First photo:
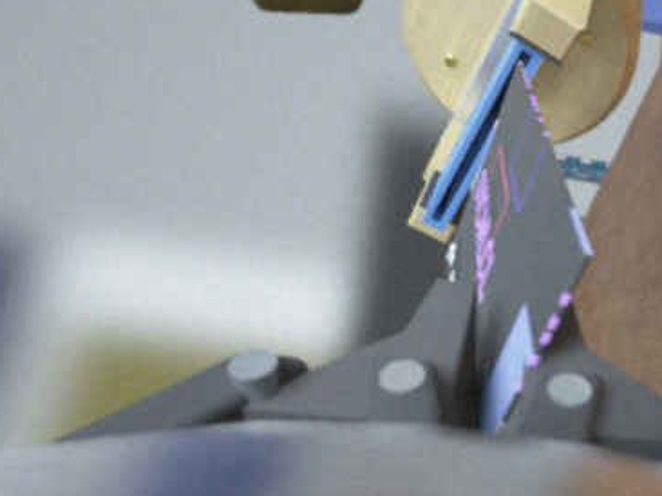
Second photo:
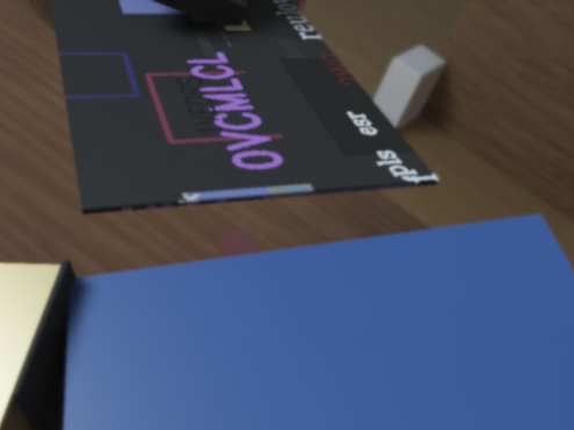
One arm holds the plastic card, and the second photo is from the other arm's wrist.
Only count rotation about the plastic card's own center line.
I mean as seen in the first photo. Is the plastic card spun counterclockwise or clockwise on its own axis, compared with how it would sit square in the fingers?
clockwise
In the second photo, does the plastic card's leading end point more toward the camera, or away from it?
toward
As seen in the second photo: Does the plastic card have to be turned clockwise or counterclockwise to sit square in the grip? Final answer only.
clockwise
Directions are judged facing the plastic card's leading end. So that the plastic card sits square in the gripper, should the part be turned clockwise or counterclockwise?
clockwise
